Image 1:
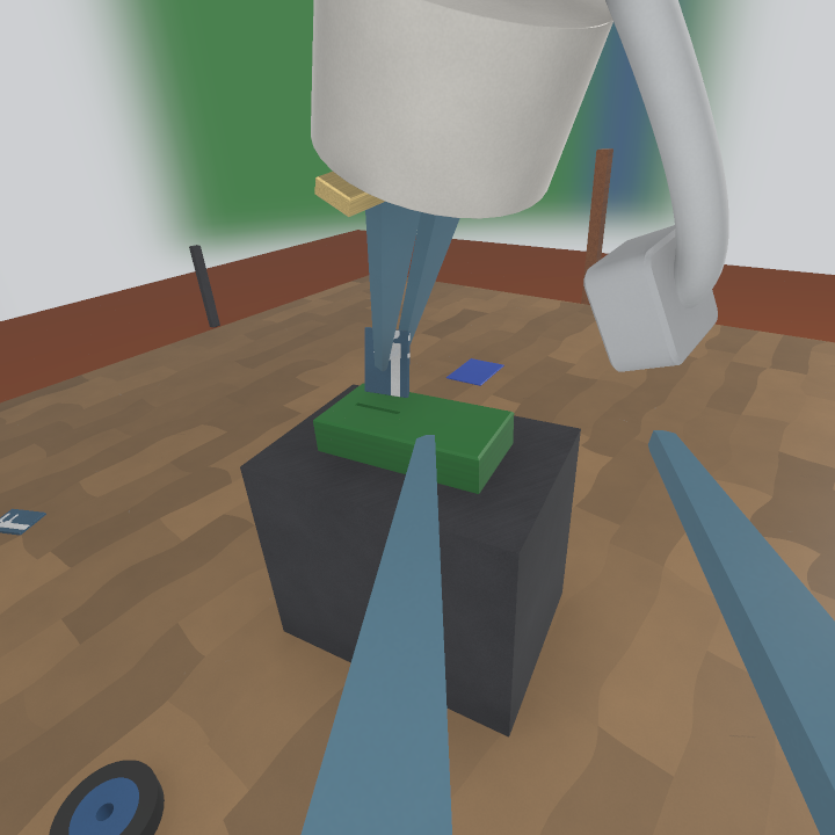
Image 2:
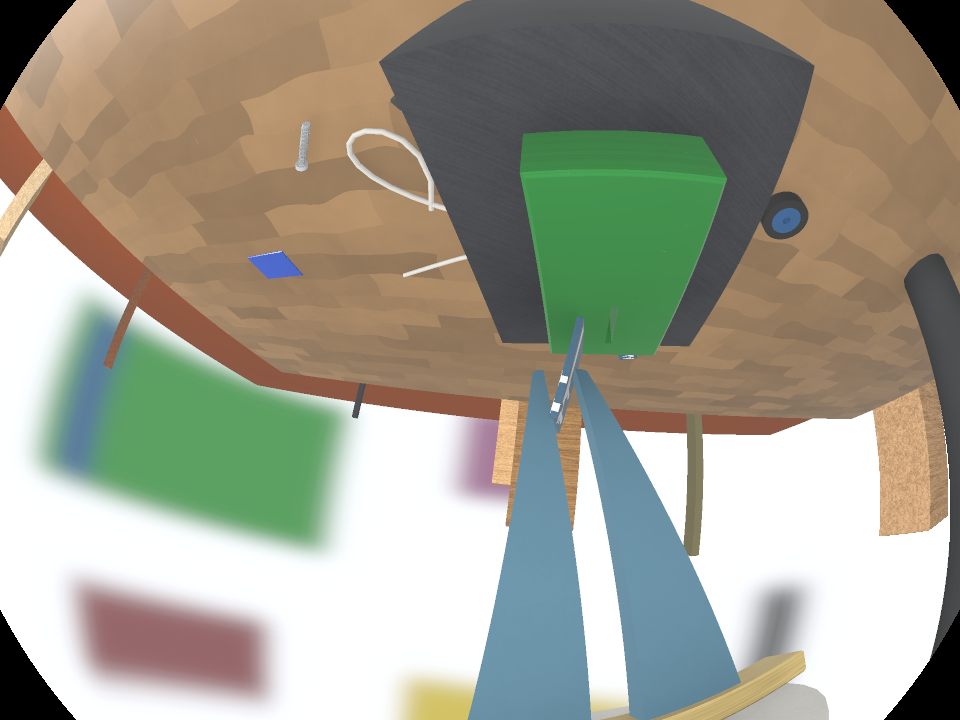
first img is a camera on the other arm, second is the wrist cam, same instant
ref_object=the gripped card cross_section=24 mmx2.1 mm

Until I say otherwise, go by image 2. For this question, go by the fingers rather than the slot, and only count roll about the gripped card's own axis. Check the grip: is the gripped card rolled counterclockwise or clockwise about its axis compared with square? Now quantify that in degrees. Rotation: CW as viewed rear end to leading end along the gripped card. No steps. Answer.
Counterclockwise, 15 deg
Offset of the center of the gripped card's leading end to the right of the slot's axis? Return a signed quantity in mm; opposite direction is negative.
-10.6
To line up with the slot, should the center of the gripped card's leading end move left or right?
Right
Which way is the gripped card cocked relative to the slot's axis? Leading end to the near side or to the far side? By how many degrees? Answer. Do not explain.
Near side, 1 deg
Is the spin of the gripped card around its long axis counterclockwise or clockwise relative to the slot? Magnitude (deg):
Counterclockwise, 1 deg
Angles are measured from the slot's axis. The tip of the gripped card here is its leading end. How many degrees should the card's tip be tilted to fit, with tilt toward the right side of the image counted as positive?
-13°
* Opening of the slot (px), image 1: [377, 408]
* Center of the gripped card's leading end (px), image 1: [386, 394]
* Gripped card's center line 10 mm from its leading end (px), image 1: [386, 374]
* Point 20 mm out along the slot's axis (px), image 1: [373, 370]
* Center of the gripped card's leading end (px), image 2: [580, 334]
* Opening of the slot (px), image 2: [611, 327]
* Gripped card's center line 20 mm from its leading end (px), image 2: [565, 389]
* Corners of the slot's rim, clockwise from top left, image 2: [611, 307], [619, 307], [611, 343], [604, 343]
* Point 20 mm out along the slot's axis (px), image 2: [613, 383]
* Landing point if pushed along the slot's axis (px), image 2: [580, 327]
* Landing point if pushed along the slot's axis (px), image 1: [386, 398]
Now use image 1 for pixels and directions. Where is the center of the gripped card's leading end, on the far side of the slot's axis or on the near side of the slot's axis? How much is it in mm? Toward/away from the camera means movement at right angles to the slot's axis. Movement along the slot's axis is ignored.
Far side, 9.2 mm
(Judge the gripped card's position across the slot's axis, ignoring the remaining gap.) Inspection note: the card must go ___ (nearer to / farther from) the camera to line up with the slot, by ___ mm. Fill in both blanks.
Nearer to, 9.2 mm
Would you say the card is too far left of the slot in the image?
No
